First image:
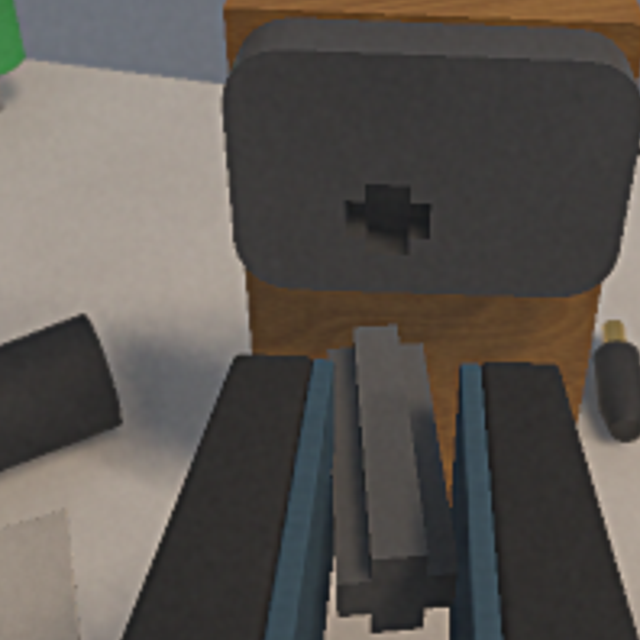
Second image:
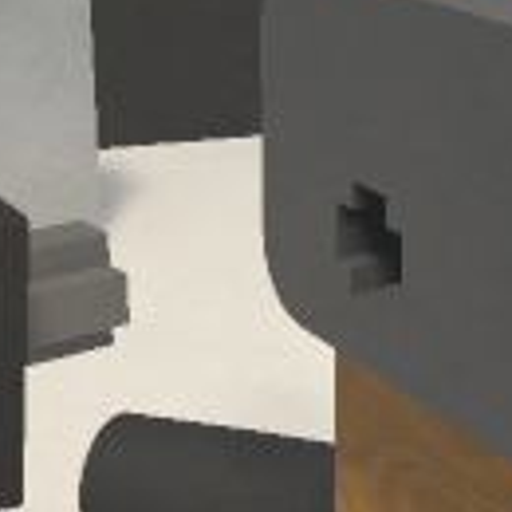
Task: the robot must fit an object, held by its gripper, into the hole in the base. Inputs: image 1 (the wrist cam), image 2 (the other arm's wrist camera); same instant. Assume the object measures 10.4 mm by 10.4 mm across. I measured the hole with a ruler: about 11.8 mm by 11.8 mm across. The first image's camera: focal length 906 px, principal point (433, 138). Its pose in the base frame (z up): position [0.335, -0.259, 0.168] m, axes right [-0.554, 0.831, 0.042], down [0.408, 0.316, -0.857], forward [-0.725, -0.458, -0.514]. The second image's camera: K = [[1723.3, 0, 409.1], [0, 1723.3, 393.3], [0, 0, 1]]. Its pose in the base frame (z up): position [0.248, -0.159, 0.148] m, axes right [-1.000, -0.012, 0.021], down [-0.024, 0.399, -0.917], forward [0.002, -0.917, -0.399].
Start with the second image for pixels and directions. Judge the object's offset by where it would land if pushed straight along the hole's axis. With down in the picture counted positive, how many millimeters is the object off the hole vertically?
-1.3 mm

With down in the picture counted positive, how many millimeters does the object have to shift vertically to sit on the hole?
1.3 mm

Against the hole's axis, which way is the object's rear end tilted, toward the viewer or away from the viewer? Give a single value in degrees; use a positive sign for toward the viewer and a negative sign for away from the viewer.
+7

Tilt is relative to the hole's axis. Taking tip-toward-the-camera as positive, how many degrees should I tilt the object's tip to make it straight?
7 degrees

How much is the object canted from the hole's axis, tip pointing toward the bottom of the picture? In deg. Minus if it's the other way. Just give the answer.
-2
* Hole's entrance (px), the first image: (387, 220)
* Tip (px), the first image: (374, 361)
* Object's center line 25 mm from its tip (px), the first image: (395, 569)
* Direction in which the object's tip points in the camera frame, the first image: [-0.13, -0.51, 0.85]
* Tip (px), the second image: (97, 282)
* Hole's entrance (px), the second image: (368, 247)
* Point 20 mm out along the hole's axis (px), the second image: (181, 281)
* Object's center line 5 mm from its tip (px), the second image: (47, 294)
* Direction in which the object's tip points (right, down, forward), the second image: [0.76, -0.24, 0.60]
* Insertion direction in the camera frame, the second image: [0.84, -0.20, 0.51]
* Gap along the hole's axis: 28.1 mm
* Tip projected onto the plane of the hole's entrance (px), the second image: (367, 233)
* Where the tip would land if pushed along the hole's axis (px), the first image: (386, 212)

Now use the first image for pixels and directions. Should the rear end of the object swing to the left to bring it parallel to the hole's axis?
Yes

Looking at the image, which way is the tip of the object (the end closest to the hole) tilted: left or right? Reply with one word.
left
